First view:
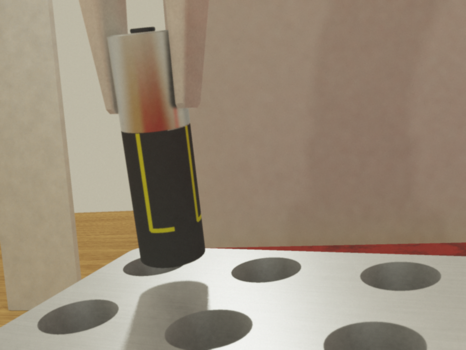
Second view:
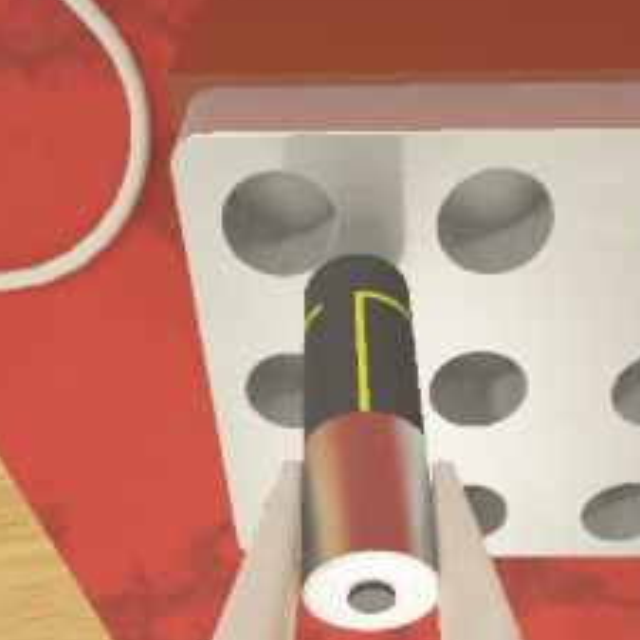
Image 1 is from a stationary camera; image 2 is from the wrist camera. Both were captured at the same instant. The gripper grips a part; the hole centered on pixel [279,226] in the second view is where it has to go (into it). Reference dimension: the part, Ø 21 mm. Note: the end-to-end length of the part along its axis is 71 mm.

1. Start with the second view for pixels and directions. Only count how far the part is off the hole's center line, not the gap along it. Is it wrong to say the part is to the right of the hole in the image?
No
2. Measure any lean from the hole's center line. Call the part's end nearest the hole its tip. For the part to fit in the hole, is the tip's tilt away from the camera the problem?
No
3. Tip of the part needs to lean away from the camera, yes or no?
Yes
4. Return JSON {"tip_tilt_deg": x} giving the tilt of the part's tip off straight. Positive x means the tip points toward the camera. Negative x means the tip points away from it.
{"tip_tilt_deg": 3.3}
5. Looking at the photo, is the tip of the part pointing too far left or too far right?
It's pointing too far left.
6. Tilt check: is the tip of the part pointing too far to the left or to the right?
left
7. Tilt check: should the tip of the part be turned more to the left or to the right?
right
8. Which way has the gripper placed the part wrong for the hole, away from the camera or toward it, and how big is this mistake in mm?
Away from the camera, 9.4 mm.
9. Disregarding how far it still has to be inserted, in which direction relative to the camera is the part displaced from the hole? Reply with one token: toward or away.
away
